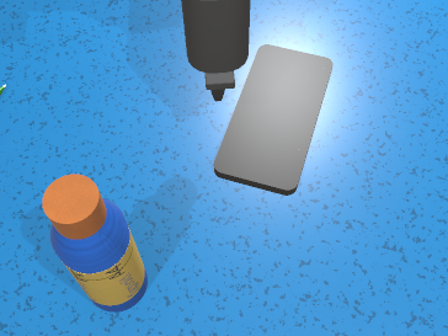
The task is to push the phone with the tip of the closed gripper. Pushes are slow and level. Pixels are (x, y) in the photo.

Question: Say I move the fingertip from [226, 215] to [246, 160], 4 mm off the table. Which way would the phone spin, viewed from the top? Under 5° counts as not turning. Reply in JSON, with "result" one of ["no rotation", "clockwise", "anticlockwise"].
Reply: {"result": "no rotation"}
